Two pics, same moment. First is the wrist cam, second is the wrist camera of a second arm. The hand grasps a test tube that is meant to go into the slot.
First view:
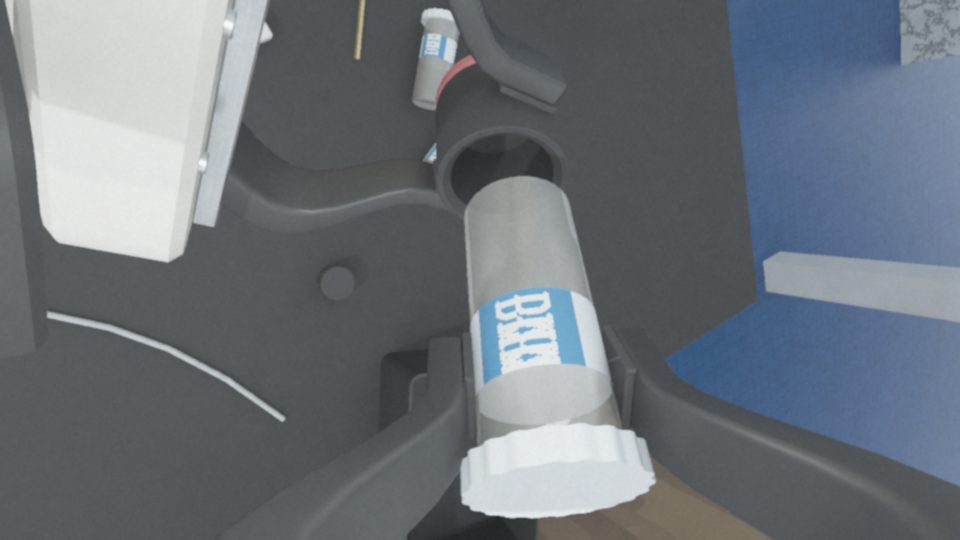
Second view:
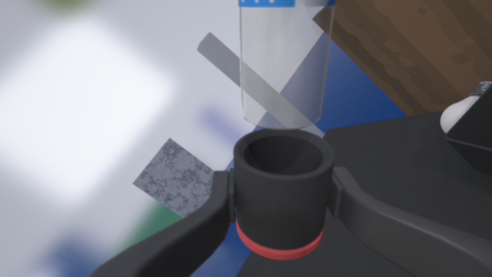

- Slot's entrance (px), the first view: [502, 182]
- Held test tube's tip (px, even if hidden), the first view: [516, 213]
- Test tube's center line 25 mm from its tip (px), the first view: [528, 296]
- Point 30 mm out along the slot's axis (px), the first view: [514, 272]
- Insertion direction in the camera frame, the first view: [-0.06, -0.78, 0.62]
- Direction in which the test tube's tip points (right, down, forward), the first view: [-0.06, -0.78, 0.62]
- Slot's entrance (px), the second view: [283, 148]
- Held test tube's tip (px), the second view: [280, 114]
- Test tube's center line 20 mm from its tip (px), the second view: [283, 52]
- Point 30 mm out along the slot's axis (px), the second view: [288, 59]
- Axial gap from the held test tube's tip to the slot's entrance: 11.6 mm
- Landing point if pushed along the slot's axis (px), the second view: [278, 145]
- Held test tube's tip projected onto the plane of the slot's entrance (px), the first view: [512, 182]

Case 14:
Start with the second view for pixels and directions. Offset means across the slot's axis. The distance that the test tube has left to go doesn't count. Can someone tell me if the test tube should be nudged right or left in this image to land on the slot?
It should be nudged right.

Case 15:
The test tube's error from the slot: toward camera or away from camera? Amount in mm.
Away from camera, 1.9 mm.
